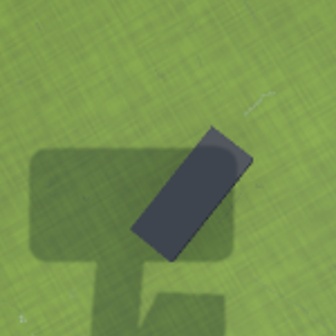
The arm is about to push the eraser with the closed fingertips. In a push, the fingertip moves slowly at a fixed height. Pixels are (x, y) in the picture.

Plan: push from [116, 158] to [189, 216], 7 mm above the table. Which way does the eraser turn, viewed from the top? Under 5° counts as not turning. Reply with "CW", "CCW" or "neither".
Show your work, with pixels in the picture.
In the picture, it goes mostly right.
The center of mass is at [192, 195].
The push's line passes below the center of mass.
Pushing right, below the center of mass, turns it counterclockwise.
Answer: CCW
